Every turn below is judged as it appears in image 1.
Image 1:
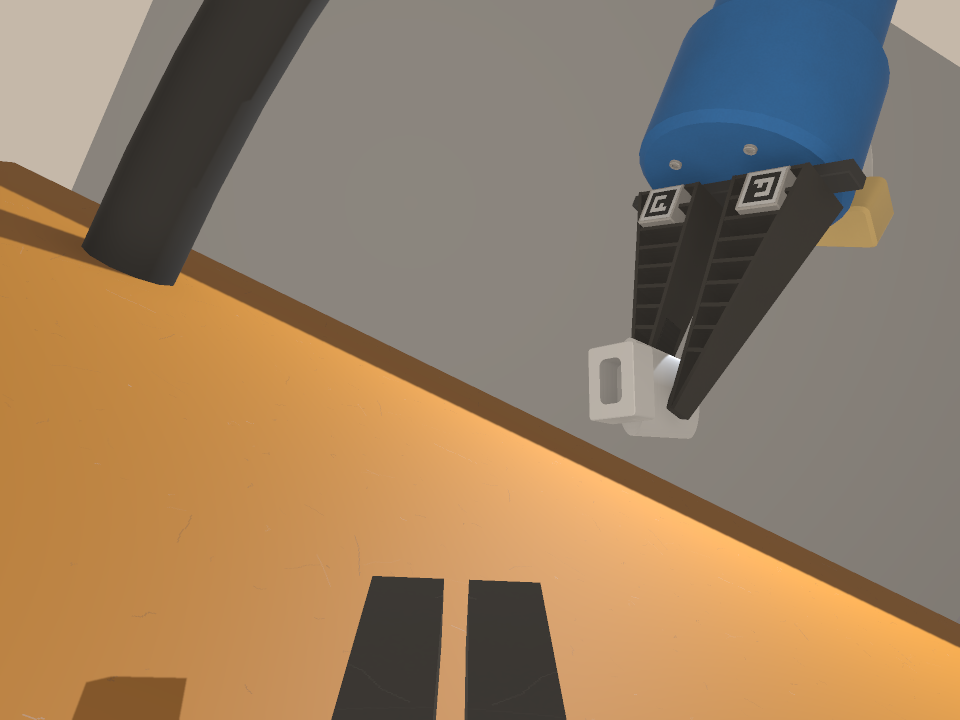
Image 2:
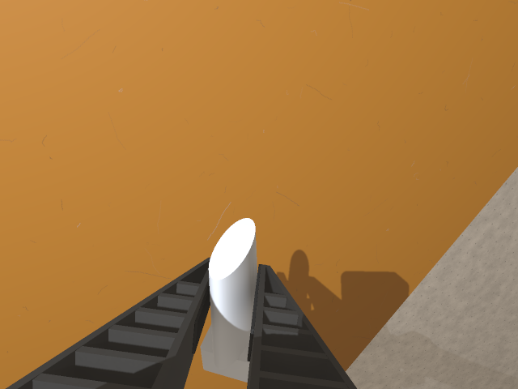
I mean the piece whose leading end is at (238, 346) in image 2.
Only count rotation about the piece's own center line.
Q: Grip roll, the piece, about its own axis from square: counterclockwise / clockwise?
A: counterclockwise
